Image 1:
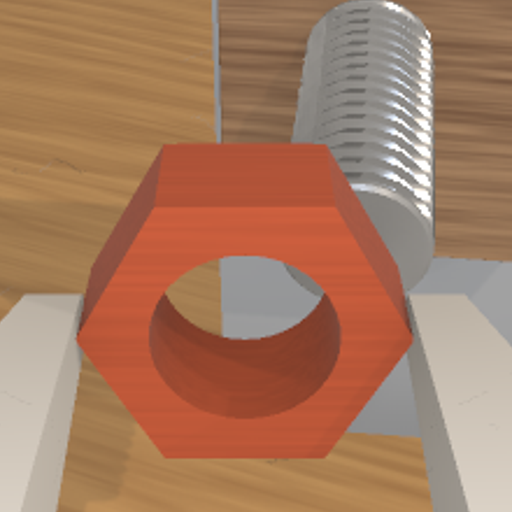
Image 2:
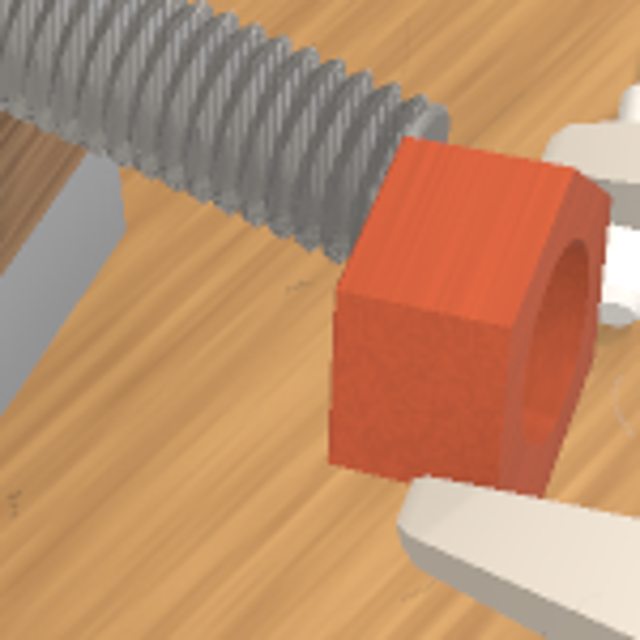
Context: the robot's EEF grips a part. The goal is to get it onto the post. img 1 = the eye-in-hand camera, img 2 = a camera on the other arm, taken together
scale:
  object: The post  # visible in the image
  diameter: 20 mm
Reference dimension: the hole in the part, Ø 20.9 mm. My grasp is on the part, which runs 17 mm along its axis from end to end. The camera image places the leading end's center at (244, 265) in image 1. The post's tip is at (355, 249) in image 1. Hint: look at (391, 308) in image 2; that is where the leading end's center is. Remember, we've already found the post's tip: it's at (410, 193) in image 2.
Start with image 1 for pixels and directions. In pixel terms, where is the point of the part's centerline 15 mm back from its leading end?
(244, 330)
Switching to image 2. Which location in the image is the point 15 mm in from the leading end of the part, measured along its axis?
(536, 340)
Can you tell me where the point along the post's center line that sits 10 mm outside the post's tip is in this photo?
(499, 232)
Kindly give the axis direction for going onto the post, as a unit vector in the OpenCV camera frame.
[-0.88, -0.42, 0.24]
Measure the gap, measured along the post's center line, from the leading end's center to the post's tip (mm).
4 mm
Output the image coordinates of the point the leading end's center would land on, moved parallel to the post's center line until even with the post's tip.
(352, 290)
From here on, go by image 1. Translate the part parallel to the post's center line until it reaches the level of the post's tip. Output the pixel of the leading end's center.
(249, 242)
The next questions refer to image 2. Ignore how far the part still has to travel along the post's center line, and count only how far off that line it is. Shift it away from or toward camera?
Away
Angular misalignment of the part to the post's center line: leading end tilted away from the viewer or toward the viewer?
away
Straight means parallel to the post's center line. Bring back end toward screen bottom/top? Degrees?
Toward screen bottom, 12°
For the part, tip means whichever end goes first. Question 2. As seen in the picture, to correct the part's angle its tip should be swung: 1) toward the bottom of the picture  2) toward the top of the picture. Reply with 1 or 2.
2
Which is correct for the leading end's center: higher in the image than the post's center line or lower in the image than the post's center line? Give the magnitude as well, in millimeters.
lower, 11 mm
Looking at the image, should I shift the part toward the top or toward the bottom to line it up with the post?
Shift it toward the top of the image.
